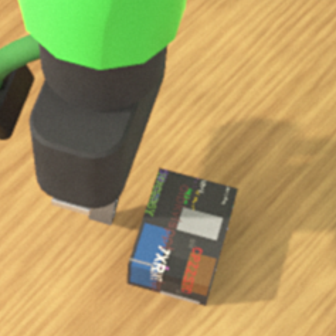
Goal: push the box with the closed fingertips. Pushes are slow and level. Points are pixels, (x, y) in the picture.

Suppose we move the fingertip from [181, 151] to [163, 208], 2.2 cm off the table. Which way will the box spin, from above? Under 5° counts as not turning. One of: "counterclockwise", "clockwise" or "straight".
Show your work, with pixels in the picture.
In the picture, it goes mostly down.
The center of mass is at [182, 236]. Projected to the push's height, it's at [183, 232].
The push's line passes left of the center of mass.
Pushing down, left of the center of mass, turns it counterclockwise.
Answer: counterclockwise
